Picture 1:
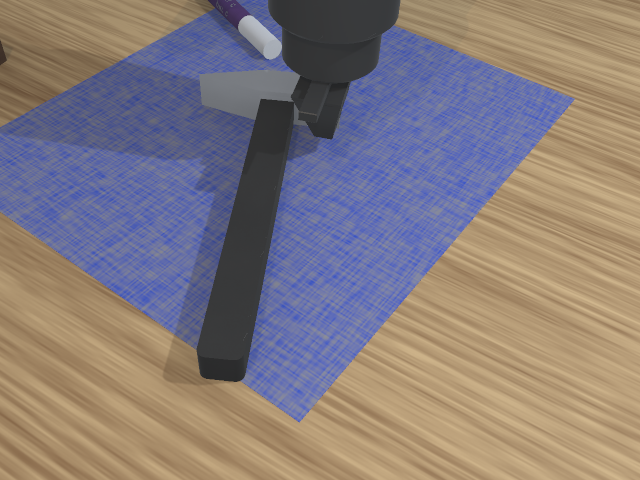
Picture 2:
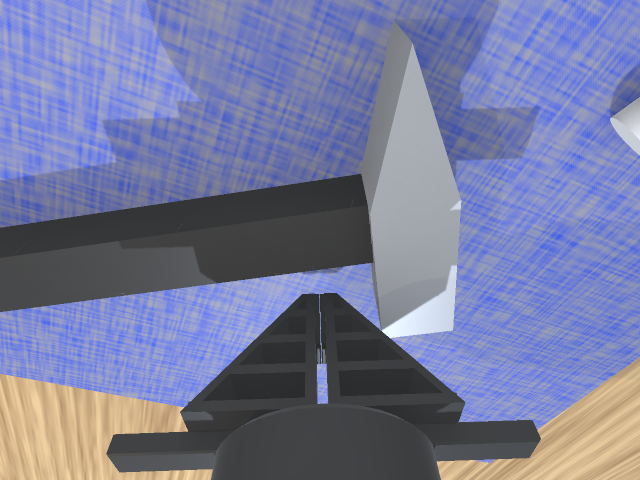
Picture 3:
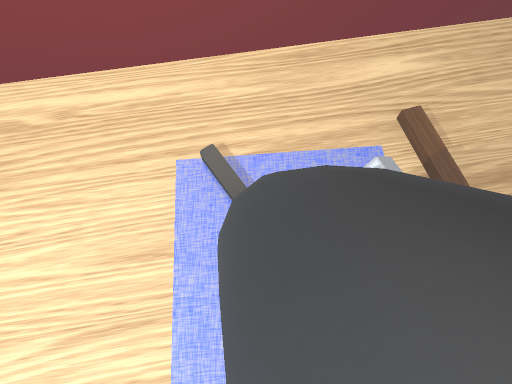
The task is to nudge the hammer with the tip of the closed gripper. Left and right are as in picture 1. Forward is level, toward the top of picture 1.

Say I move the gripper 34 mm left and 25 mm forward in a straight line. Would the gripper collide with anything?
Yes.
